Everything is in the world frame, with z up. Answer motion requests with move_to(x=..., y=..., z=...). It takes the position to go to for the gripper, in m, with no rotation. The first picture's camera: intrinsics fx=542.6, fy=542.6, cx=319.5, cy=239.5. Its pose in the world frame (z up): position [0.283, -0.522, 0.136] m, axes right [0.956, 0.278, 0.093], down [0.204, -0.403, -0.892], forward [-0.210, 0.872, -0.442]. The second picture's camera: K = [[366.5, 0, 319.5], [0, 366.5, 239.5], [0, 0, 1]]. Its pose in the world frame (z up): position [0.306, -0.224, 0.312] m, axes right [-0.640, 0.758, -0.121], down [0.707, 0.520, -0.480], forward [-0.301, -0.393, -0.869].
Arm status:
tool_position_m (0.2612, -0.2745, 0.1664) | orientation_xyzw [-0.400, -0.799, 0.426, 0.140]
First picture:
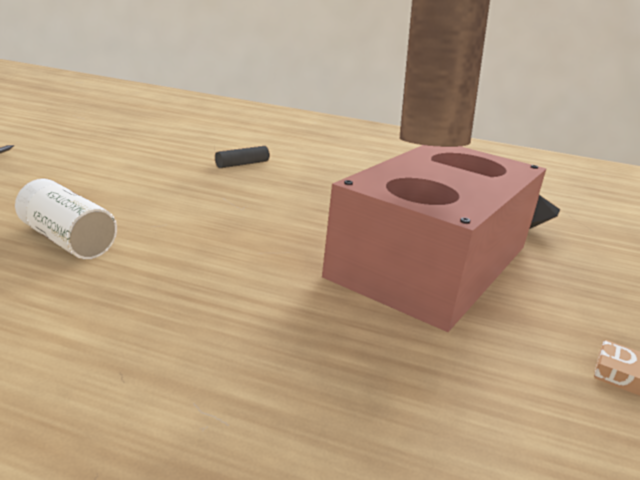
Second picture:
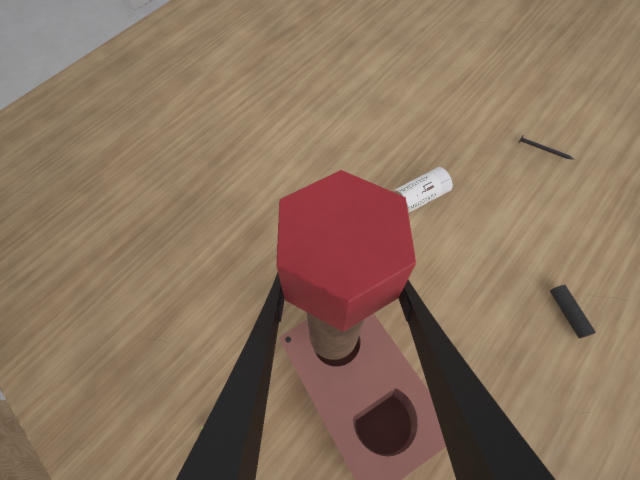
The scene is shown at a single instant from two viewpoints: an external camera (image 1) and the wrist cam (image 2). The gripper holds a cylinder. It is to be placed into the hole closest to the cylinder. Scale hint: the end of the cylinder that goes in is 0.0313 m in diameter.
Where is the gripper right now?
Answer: (0.2612, -0.2745, 0.1664)
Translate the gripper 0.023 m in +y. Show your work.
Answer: Now at (0.2612, -0.2745, 0.1664)
Move by (0.0000, 0.0230, 0.0000)
x: 0.2612 + 0.0000 = 0.2612
y: -0.2745 + 0.0230 = -0.2515
z: 0.1664 + 0.0000 = 0.1664
Final answer: move_to(x=0.2612, y=-0.2515, z=0.1664)
